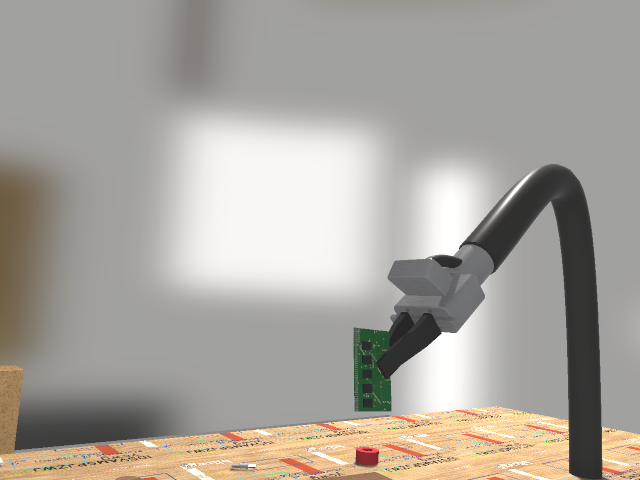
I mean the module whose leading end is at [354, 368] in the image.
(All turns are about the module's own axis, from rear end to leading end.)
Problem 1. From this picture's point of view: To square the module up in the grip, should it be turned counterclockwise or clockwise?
Clockwise

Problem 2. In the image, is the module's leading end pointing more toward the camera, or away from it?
Toward

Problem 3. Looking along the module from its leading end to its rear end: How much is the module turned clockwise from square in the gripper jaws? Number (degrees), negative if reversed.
-9
